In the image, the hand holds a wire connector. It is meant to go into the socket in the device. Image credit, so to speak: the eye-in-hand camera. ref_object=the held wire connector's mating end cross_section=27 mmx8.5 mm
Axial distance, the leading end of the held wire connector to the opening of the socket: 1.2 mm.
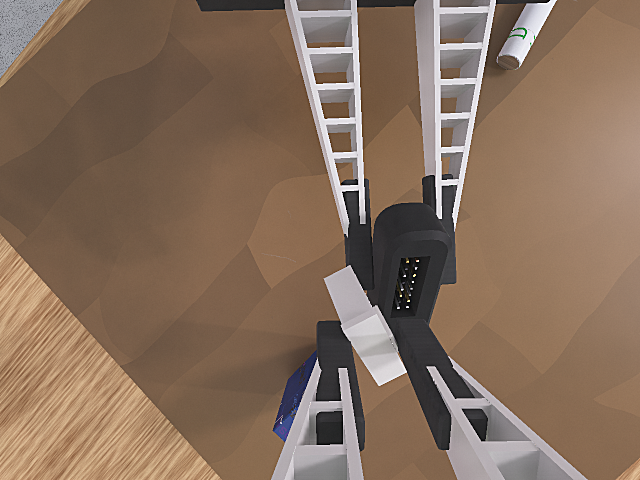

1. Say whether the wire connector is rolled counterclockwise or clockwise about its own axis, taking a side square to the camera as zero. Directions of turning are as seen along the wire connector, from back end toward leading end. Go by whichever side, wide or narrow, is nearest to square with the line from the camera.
Counterclockwise
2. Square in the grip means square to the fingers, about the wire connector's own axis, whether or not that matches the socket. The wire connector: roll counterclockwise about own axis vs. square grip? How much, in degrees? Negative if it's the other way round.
23
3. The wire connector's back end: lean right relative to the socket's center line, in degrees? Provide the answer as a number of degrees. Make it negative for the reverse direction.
10
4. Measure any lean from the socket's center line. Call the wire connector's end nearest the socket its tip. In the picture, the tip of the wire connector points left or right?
left
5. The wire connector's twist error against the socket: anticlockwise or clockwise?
The twist error is anticlockwise.
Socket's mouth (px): (408, 289)
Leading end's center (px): (352, 299)
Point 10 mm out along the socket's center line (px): (418, 314)
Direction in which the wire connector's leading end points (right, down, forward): [-0.24, -0.54, 0.81]
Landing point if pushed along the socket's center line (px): (352, 296)
